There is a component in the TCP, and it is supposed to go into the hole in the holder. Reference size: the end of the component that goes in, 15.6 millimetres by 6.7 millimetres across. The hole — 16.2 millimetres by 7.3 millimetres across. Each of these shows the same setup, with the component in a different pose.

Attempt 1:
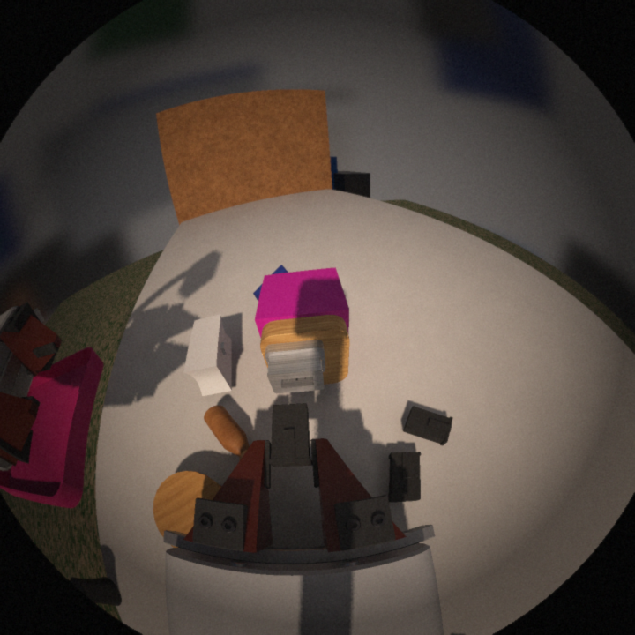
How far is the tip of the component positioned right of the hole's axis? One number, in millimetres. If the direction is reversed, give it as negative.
-3
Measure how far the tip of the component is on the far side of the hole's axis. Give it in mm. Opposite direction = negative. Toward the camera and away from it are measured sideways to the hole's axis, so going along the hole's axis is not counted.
3
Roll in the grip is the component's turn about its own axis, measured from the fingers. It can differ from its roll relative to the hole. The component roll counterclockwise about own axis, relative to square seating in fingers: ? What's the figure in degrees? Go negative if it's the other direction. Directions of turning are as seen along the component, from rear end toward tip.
6
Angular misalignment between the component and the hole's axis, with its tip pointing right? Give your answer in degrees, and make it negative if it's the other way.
1
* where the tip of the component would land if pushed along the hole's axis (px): (290, 386)
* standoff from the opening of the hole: 11 mm

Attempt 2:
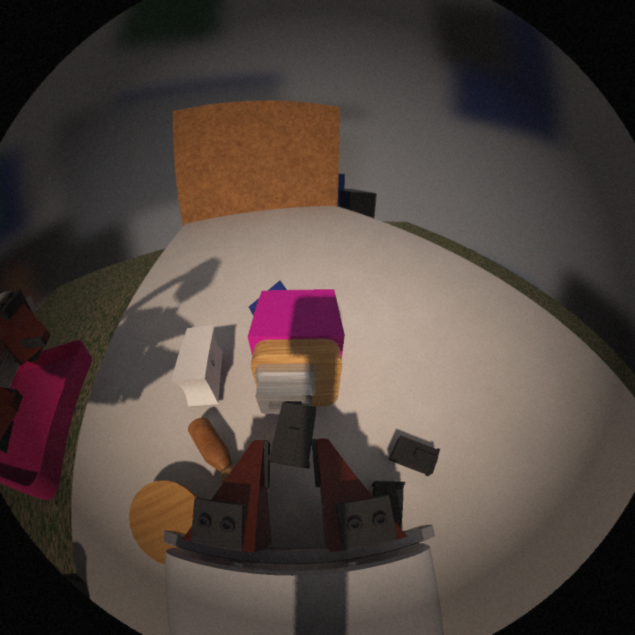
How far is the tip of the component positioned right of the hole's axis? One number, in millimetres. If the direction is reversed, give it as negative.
7
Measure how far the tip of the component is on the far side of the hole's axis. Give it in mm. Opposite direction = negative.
-1
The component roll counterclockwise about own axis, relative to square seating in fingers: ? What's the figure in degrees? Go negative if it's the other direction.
1
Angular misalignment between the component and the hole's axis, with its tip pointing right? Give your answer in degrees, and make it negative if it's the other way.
9
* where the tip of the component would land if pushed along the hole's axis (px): (299, 404)
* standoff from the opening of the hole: 2 mm

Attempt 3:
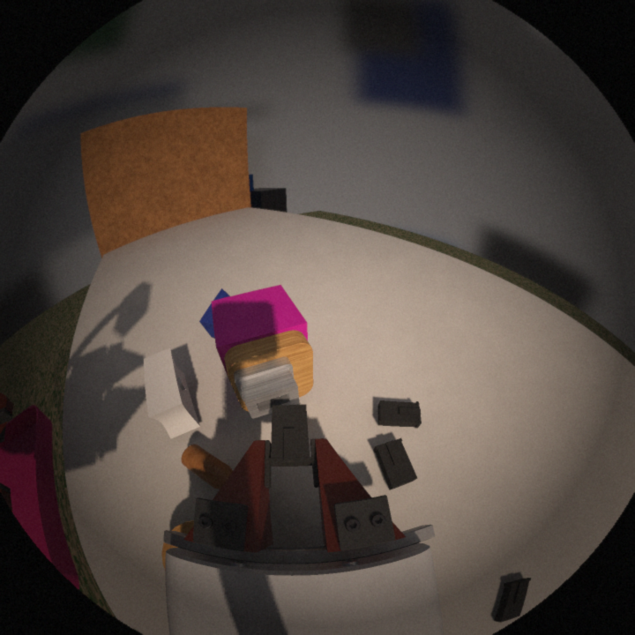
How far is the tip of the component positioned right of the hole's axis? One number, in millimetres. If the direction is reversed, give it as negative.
6
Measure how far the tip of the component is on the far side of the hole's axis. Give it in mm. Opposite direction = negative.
1
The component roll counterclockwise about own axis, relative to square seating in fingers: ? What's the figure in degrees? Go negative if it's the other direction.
0
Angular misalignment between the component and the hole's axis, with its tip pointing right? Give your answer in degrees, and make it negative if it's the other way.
20
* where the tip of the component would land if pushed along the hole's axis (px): (285, 398)
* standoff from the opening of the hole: 6 mm

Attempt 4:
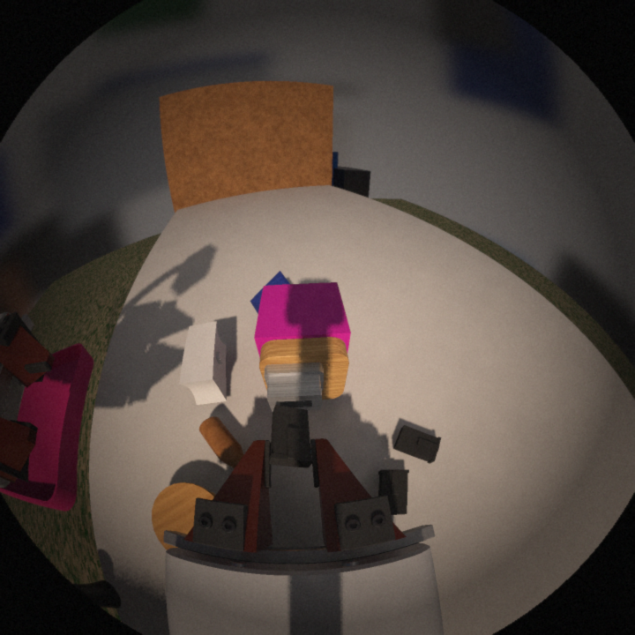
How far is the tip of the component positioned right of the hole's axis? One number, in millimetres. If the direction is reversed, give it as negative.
-3
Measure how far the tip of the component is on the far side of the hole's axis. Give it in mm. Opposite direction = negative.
-1
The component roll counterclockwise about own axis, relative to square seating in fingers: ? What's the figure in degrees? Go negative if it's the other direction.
-19
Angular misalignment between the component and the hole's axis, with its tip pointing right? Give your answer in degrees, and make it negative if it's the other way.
0
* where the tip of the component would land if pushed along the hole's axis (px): (289, 403)
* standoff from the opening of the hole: 4 mm

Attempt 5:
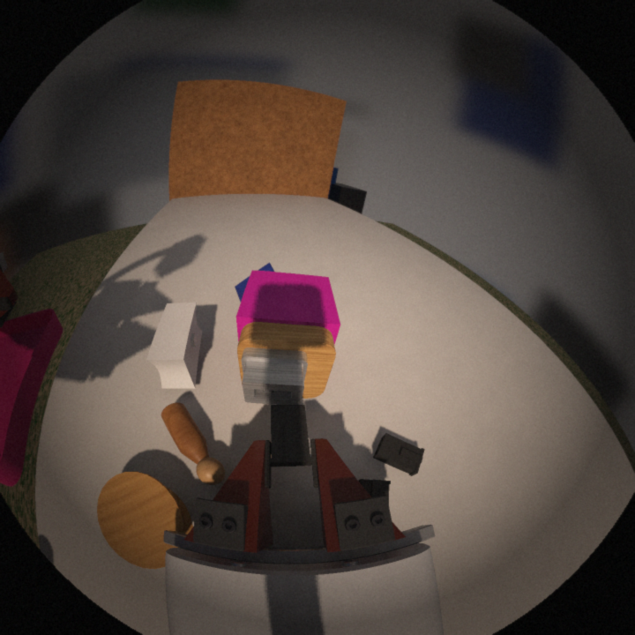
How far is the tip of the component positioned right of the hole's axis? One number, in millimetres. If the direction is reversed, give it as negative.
7
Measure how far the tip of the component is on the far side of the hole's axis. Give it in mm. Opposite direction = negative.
10
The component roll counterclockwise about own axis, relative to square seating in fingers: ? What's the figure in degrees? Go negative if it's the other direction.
-7
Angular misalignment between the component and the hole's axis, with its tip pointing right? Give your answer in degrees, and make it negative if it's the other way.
-2
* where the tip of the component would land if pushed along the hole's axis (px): (287, 406)
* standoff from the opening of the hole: 1 mm

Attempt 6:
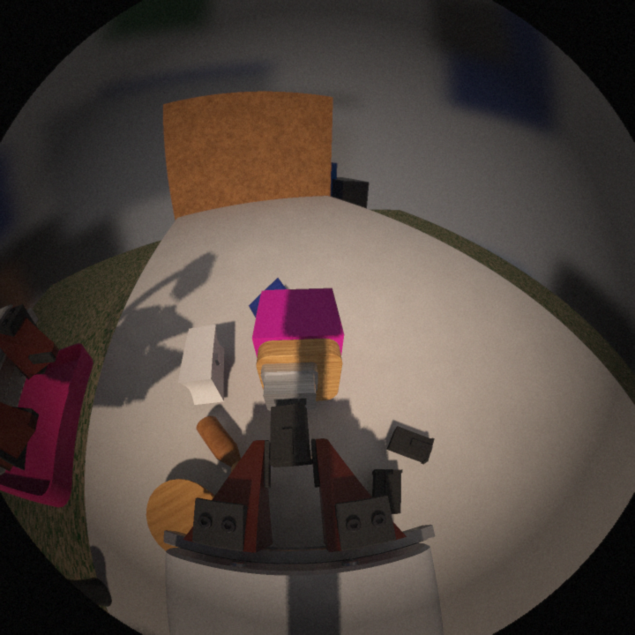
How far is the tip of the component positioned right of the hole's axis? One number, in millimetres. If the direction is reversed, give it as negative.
-1
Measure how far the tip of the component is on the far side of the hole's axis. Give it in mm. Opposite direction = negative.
-7
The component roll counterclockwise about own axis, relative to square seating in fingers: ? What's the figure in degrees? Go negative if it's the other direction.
12
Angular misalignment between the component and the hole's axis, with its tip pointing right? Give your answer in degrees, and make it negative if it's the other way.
-1
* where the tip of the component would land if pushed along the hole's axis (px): (288, 395)
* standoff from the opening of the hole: 7 mm

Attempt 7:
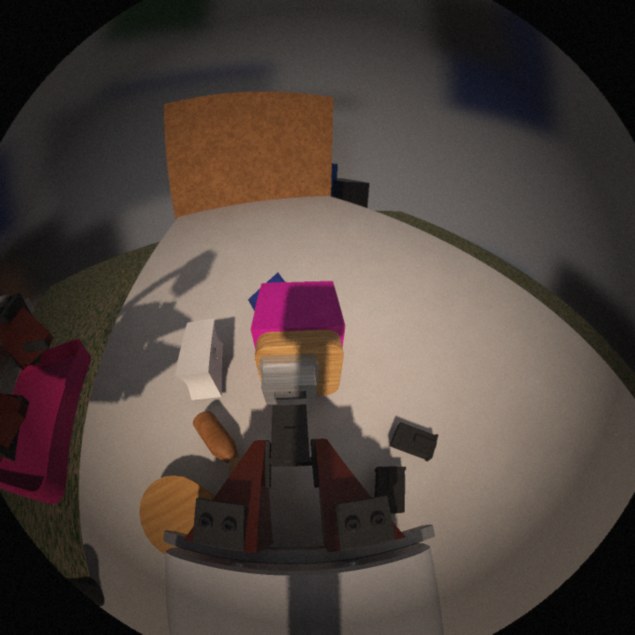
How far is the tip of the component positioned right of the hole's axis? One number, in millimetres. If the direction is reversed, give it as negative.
0
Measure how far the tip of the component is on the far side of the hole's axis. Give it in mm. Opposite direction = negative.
0
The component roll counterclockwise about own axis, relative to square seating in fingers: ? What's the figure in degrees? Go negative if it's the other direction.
0
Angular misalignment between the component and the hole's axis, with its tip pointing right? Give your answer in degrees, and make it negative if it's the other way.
0
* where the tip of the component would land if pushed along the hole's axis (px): (289, 395)
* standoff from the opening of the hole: 7 mm

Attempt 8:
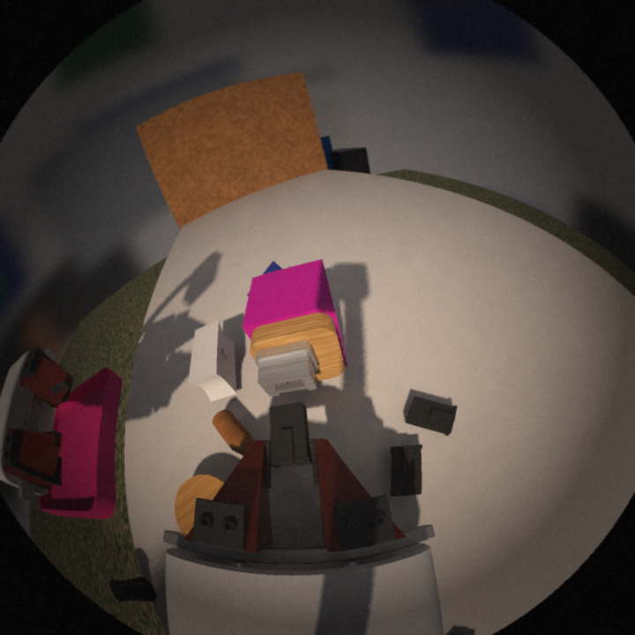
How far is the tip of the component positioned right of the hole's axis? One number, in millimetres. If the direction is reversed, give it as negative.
0
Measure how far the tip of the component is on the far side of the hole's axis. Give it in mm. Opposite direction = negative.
0
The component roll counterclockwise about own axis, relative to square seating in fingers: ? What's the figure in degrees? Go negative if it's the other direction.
14
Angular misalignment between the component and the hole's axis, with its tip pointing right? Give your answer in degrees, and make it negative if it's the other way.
0
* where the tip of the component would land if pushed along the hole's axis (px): (287, 385)
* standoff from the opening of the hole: 12 mm
